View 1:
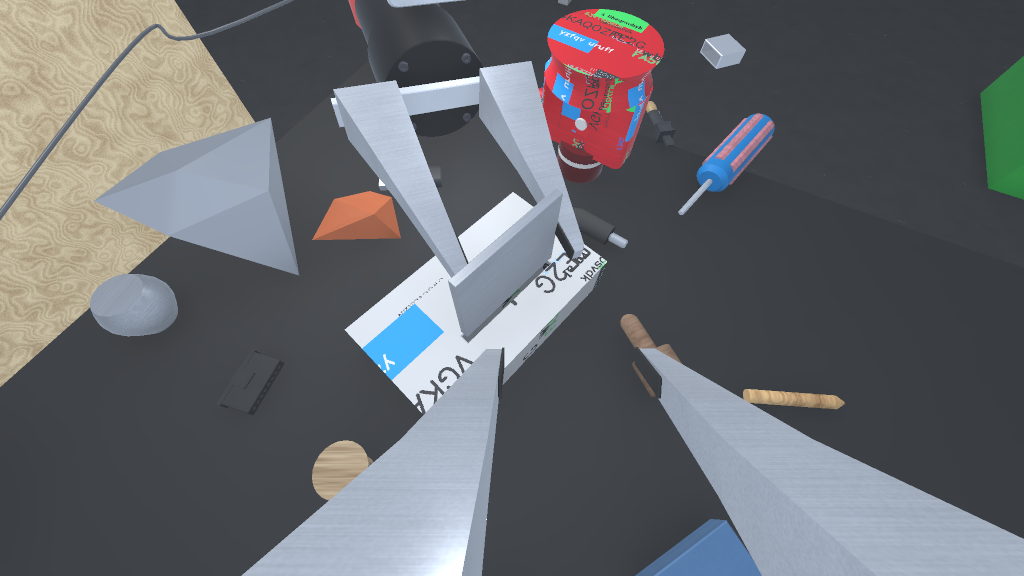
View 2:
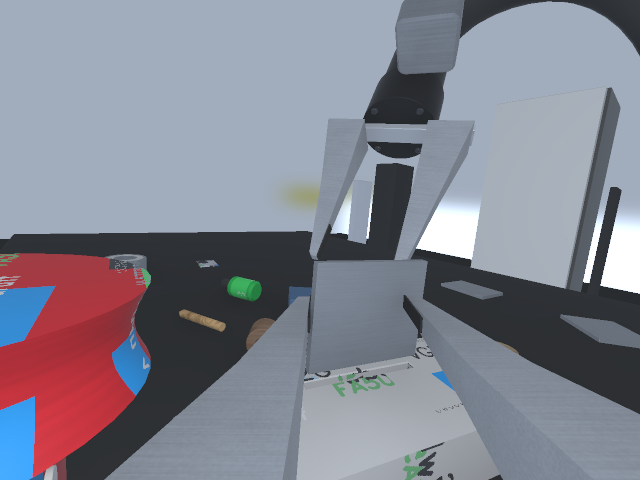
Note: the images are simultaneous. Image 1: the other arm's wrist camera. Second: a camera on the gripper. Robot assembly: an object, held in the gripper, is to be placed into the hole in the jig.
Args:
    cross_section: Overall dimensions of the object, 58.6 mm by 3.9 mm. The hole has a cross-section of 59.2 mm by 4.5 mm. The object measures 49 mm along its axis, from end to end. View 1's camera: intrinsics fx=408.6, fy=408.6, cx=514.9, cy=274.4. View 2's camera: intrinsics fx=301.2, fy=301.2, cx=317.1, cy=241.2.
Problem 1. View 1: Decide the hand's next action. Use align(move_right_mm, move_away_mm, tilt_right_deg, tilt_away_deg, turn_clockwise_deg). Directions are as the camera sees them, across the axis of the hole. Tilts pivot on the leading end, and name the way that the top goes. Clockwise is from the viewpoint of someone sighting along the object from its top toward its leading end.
align(0.0, 0.2, 0, 0, 0)

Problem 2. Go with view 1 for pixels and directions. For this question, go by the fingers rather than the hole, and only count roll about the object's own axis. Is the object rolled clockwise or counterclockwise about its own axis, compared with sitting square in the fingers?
Counterclockwise
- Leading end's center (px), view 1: (508, 292)
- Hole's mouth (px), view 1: (508, 297)
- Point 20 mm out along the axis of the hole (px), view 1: (508, 278)
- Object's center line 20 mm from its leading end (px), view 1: (508, 272)
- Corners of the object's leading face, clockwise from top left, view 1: (461, 331), (545, 252), (551, 257), (467, 337)
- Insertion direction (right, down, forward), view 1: [-0.02, 0.49, 0.87]
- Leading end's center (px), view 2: (364, 362)
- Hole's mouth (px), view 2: (362, 373)
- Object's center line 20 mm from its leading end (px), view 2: (368, 322)
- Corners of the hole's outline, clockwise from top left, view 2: (303, 382), (408, 362), (414, 366), (306, 388)
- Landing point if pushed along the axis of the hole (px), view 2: (362, 373)
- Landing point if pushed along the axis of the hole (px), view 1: (508, 298)

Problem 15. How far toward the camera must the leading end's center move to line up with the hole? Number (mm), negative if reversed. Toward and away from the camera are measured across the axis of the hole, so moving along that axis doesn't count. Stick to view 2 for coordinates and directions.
0
